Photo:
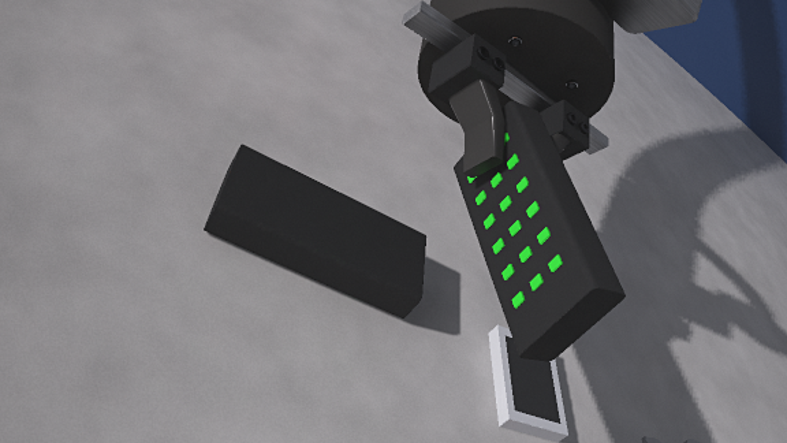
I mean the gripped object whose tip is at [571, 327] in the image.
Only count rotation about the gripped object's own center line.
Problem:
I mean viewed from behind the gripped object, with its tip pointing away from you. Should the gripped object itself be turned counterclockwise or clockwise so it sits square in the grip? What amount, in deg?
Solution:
counterclockwise, 8°

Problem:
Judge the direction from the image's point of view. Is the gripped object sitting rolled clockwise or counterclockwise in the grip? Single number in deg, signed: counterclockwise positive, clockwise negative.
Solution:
+8

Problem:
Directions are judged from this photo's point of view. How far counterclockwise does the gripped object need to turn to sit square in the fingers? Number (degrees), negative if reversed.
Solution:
-8

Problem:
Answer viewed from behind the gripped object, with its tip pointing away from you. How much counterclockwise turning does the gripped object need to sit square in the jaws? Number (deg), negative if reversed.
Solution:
+8
